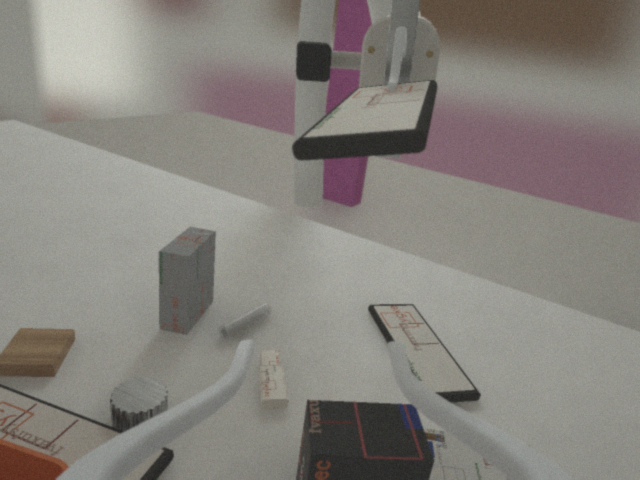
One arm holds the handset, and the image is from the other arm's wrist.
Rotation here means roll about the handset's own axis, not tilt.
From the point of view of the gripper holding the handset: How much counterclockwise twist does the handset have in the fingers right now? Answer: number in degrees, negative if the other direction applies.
-11
